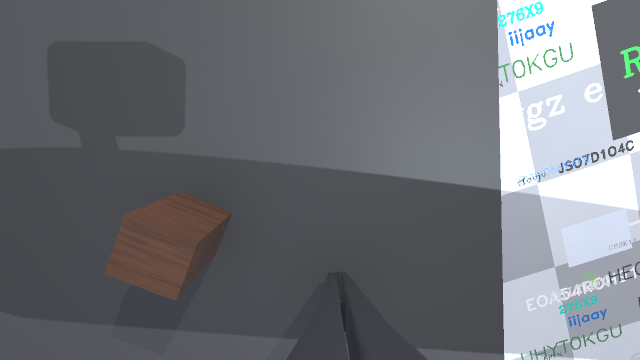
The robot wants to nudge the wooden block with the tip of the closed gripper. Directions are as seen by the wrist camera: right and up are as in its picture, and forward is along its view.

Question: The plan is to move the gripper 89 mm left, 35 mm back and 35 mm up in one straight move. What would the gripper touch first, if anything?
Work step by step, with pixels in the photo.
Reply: Path of the gripper's tip: (337, 284) to (133, 233)
Height above the table: 6 mm to 34 mm
After 61 mm, a finger hits the wooden block at (190, 258).
Answer: The wooden block

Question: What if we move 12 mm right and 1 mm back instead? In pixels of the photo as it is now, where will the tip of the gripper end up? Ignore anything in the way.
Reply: (359, 284)

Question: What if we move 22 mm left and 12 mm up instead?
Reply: (299, 262)

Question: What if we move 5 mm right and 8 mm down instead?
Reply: (346, 297)

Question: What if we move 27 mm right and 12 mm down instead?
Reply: (385, 306)
